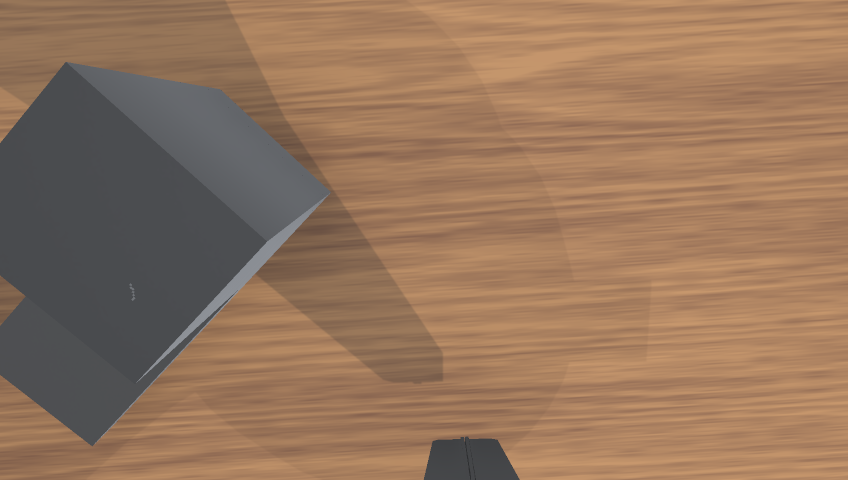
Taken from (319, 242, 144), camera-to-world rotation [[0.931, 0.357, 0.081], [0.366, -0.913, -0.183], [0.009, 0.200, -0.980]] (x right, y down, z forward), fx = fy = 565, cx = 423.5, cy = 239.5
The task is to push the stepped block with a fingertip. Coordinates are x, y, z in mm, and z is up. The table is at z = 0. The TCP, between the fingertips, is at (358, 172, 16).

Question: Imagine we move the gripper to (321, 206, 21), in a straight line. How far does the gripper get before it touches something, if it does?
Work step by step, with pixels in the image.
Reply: Path of the gripper's tip: (464, 449) to (373, 278)
Height above the table: 16 mm to 21 mm
Nothing is in the way.
Answer: All the way
